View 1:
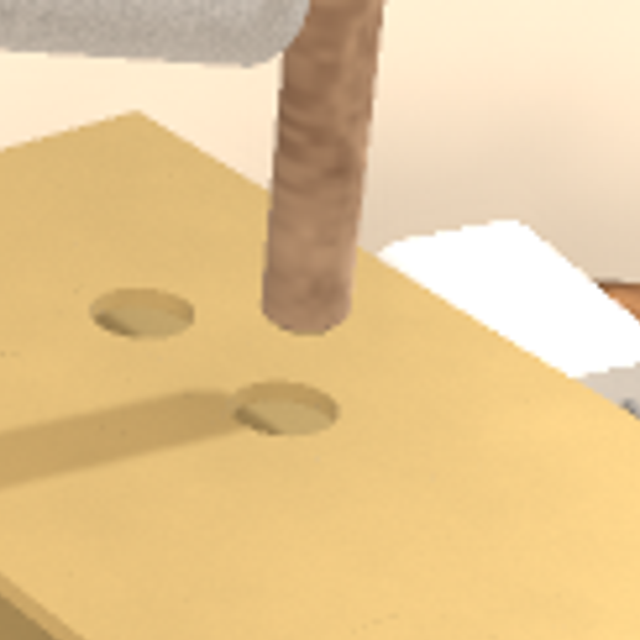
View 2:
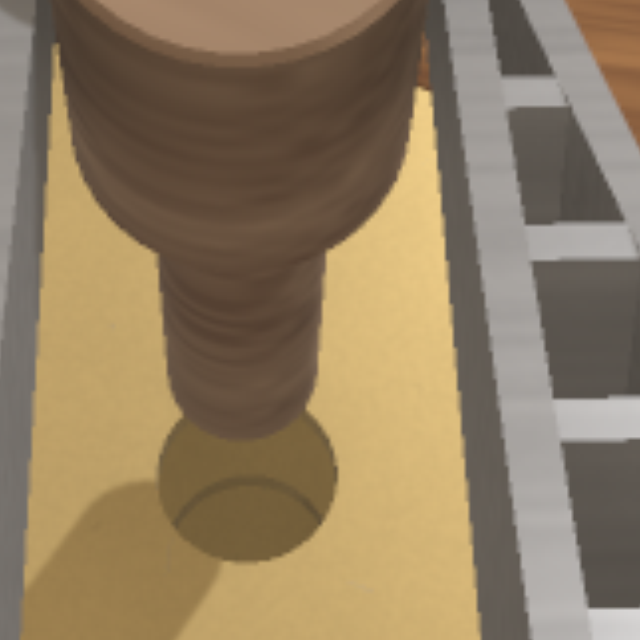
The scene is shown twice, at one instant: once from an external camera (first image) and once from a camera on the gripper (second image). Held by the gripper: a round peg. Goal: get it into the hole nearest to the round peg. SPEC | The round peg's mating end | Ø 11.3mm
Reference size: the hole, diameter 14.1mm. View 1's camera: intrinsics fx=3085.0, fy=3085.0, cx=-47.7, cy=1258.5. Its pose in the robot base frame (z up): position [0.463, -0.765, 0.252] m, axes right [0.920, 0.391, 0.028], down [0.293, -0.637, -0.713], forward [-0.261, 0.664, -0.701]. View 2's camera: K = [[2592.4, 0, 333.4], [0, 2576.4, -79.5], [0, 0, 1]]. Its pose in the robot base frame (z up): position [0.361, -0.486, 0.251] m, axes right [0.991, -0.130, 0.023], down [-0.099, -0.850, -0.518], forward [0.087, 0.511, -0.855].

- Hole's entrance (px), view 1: (283, 408)
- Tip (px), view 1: (304, 314)
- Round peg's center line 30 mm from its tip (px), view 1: (327, 86)
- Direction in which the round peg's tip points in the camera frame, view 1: [0.00, 0.68, 0.74]
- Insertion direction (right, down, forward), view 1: [-0.03, 0.71, 0.70]
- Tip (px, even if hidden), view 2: (242, 372)
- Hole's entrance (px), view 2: (247, 474)
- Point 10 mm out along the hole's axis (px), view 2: (246, 430)
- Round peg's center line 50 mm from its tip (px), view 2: (240, 106)
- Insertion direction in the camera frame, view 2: [-0.02, 0.52, 0.86]
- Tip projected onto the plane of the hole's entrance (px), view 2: (243, 423)
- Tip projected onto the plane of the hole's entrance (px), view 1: (295, 393)

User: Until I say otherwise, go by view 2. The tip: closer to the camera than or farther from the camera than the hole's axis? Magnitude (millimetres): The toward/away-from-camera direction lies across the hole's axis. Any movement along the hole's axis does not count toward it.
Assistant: Farther, 4.3 mm

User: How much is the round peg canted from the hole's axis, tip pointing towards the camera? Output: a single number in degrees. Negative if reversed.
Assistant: -3.3

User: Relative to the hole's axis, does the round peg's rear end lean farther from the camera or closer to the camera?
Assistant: Closer

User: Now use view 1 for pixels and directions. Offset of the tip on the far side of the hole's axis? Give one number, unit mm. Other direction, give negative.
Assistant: +4.1
